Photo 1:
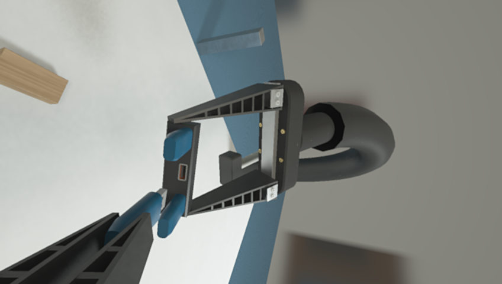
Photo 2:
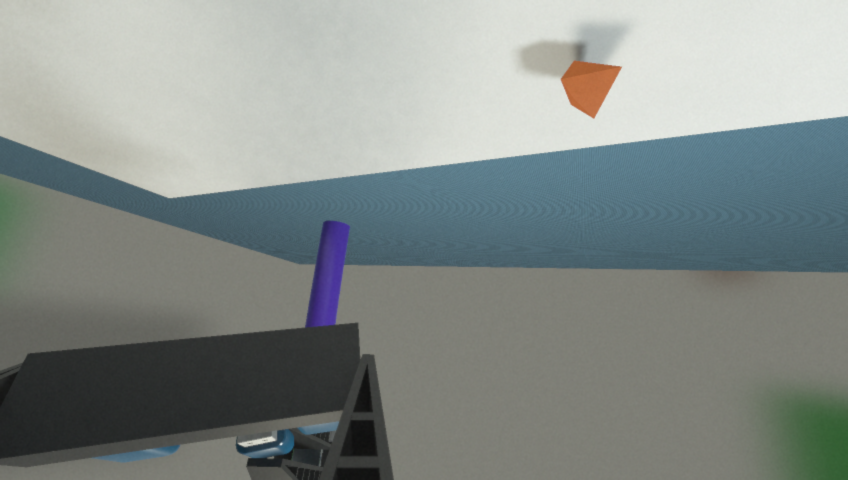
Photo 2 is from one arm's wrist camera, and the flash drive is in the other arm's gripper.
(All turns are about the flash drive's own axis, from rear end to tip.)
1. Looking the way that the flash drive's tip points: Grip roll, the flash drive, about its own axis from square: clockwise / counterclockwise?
Clockwise
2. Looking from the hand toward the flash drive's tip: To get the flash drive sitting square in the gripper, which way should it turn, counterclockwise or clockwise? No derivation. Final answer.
Counterclockwise
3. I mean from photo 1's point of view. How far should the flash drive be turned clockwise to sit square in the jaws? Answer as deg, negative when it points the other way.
-13
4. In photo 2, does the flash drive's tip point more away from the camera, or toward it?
Toward
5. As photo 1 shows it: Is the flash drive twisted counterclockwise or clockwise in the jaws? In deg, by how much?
Clockwise, 13°
